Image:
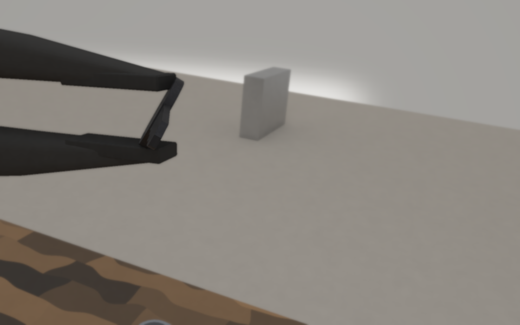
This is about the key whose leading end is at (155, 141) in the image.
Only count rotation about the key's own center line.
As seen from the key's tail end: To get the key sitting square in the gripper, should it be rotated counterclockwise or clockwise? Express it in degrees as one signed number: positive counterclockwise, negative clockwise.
-30.2
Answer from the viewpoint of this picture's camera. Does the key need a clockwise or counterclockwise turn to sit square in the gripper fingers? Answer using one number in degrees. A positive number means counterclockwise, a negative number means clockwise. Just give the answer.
30.2
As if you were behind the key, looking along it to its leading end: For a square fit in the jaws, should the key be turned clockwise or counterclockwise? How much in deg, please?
clockwise, 30.2°
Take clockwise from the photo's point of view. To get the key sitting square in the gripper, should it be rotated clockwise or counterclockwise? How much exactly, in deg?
counterclockwise, 30.2°
